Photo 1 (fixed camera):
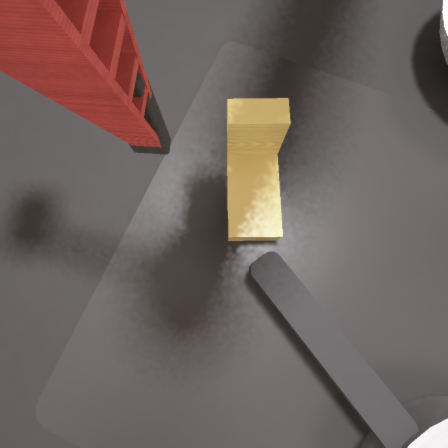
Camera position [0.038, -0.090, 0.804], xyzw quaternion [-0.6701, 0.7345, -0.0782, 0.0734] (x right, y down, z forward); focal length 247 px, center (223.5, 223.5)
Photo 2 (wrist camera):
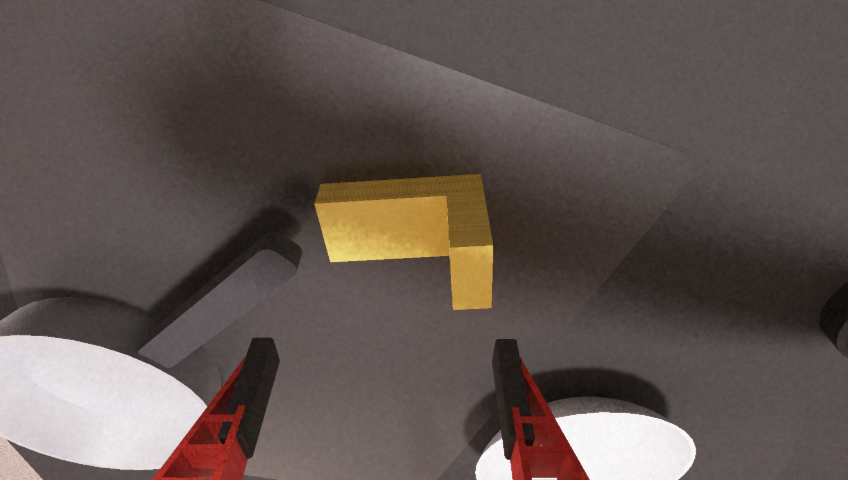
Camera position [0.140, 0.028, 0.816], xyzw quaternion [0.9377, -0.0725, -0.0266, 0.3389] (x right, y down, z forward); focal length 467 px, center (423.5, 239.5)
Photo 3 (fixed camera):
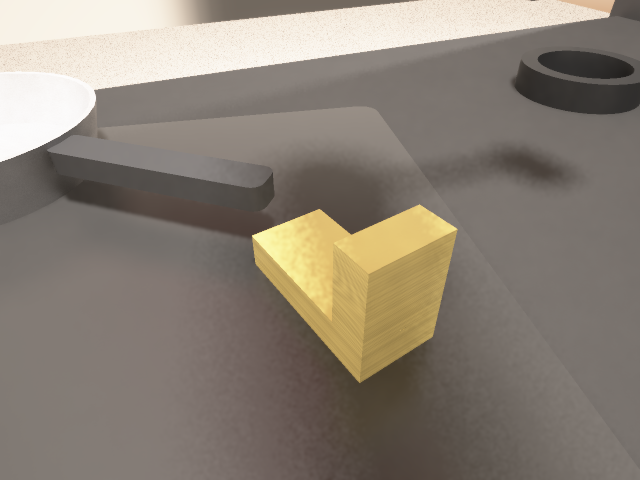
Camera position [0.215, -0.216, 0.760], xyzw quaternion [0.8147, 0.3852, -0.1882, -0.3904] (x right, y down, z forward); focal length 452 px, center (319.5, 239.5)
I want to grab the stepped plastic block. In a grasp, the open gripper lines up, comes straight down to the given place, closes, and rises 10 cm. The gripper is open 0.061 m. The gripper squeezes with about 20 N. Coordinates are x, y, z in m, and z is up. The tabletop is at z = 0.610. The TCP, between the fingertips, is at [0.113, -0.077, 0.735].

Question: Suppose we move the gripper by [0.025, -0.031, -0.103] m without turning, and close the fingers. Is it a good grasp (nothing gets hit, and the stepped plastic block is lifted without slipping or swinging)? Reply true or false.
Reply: true

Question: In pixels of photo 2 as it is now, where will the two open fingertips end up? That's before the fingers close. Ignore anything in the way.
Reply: [398, 210] and [523, 211]

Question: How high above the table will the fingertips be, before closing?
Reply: 0.022 m

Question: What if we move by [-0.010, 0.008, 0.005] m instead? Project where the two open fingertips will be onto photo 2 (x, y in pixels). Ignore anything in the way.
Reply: [227, 348] and [457, 349]

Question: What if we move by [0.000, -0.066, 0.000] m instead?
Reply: [339, 457] and [503, 458]

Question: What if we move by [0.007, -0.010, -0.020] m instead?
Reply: [322, 315] and [508, 316]

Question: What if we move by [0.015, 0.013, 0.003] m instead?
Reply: [313, 321] and [550, 322]
